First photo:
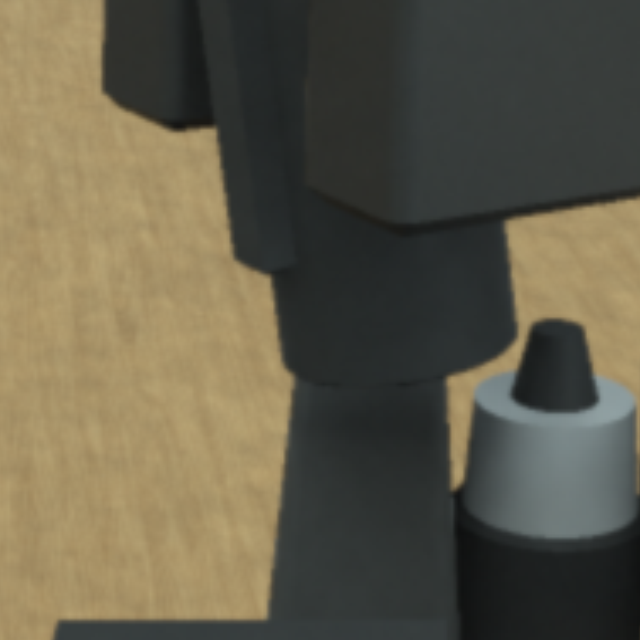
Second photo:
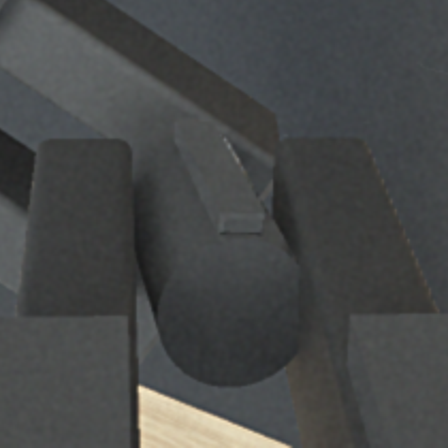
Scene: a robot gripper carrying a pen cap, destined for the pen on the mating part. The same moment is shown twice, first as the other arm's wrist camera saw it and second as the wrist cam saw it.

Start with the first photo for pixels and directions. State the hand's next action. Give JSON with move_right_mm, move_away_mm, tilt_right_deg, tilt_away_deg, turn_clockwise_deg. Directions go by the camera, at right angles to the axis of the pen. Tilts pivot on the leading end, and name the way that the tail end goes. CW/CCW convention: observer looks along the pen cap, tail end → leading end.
{"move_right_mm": 11.7, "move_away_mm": 10.3, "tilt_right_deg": 9, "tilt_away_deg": -1, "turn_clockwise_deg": 0}
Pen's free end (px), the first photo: [557, 327]
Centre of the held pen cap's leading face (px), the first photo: [400, 348]
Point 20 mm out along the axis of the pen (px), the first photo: [568, 74]
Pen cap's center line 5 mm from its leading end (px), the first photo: [392, 281]
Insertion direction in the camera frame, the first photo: [-0.03, 0.98, 0.17]
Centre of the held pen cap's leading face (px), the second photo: [176, 175]
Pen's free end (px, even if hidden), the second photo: [183, 269]
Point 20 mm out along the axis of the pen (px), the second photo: [191, 351]
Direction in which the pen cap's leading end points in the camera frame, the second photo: [-0.13, -0.16, 0.98]
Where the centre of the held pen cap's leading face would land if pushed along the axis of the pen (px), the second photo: [175, 171]
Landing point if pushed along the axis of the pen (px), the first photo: [399, 366]
